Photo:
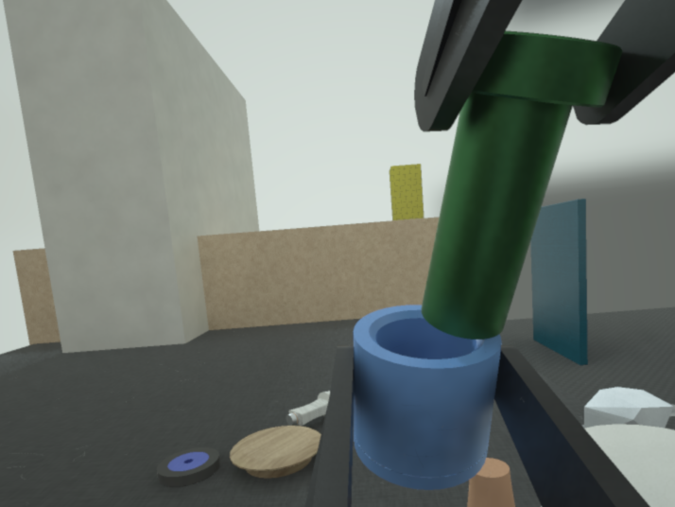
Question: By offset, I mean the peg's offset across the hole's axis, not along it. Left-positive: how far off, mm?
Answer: -10.0 mm

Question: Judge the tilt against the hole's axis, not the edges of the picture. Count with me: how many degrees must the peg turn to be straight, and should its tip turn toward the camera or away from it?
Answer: 6 degrees, toward the camera.

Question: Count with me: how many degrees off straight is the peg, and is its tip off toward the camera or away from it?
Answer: 6 degrees, away from the camera.

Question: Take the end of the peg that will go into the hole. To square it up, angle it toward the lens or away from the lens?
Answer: Toward the lens

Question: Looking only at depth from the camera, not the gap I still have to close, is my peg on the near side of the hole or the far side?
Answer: It's on the far side.

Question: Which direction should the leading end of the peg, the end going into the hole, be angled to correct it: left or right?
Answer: right

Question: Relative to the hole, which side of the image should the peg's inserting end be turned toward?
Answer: Right

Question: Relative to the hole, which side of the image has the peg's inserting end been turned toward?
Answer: Left
